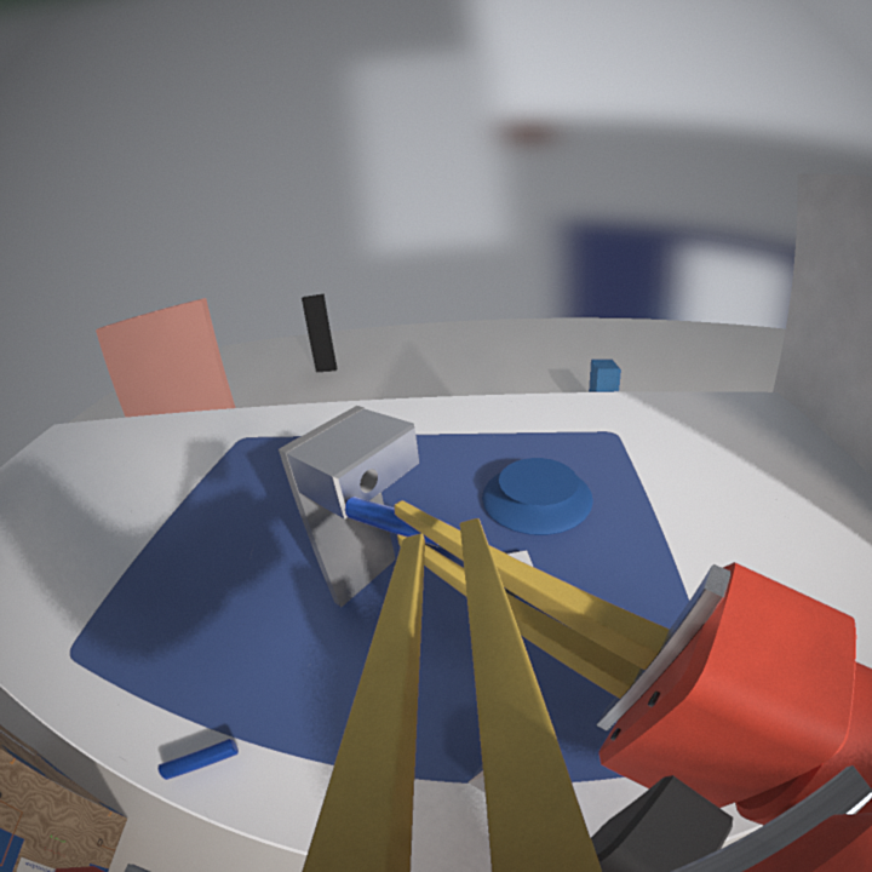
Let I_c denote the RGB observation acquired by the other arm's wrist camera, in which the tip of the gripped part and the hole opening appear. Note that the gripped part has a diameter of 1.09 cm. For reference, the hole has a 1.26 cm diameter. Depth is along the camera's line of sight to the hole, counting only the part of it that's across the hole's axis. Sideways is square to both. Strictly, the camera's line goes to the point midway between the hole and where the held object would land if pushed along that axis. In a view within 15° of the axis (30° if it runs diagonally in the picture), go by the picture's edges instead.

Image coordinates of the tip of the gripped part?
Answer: (351, 507)
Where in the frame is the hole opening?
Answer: (369, 480)
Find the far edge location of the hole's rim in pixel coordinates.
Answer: (376, 484)
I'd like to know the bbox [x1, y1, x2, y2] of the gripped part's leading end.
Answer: [344, 498, 357, 515]
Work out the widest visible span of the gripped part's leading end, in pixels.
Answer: 17 px
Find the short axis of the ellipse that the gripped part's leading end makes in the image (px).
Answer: 12 px
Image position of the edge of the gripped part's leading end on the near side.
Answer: (345, 504)
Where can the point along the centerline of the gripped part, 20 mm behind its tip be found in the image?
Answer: (381, 516)
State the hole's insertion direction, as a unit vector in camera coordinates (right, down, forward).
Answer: [-0.79, -0.24, 0.57]
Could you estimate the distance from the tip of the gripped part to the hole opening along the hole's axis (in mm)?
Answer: 1.8 mm
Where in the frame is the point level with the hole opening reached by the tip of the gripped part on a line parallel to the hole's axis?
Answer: (348, 505)
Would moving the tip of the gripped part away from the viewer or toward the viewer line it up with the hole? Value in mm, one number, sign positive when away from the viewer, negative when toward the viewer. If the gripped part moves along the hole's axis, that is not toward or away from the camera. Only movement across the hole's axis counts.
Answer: 5.6
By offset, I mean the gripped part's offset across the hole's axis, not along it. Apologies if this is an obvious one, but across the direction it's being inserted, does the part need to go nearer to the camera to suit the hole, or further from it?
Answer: further
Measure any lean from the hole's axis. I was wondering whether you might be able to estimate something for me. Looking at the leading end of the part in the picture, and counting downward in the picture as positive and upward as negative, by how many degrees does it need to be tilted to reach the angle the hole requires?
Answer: -8°
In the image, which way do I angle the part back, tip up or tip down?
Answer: Tip up
